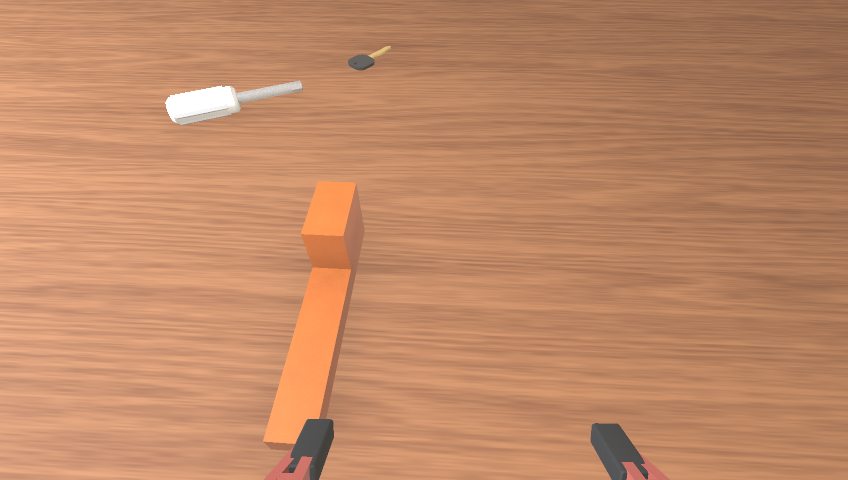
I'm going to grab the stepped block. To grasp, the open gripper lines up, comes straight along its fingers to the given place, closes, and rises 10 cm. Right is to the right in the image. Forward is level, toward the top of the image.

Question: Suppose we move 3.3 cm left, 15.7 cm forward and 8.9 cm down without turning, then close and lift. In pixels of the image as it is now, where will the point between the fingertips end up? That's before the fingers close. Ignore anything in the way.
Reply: (394, 233)

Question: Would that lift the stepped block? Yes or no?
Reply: No
